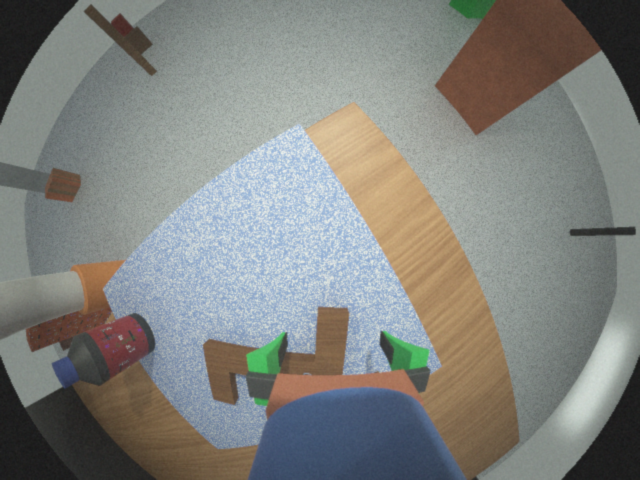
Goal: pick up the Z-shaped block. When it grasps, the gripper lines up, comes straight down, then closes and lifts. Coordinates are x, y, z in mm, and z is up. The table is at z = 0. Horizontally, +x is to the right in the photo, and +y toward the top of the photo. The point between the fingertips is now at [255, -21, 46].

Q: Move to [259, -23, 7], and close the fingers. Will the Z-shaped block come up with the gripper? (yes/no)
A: yes

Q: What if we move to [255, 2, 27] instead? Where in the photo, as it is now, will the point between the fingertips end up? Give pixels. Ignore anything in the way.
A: [333, 305]

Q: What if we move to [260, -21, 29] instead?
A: [339, 330]

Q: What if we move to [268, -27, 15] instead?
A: [346, 330]

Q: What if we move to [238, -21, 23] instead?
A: [313, 328]
